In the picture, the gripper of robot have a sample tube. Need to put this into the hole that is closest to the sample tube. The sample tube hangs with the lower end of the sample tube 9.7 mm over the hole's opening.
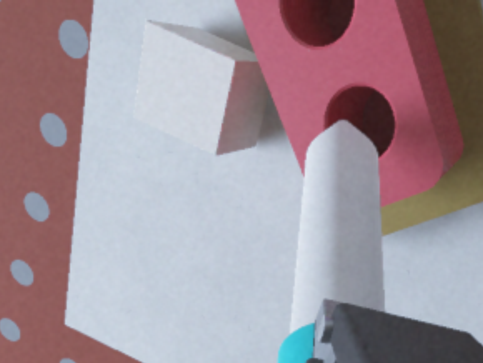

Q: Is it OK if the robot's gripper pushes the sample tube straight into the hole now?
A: Not yet. Tilt the sample tube's rear end 27.6° toward the top of the picture and 8.9° to the far side, pivoting on its tip. Move the sample tube 3.5 mm to the near side. Then slide it straight in.
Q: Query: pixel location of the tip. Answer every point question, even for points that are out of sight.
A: x=343, y=128
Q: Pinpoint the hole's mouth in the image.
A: x=359, y=125
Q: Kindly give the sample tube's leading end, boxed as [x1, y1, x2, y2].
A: [334, 120, 351, 136]
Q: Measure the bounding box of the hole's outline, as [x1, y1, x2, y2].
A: [326, 85, 394, 163]
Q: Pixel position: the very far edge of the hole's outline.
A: x=327, y=134
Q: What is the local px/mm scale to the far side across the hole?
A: 2.7
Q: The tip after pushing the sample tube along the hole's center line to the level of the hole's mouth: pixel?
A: x=350, y=126
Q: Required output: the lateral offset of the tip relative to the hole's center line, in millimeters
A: 3.6 mm
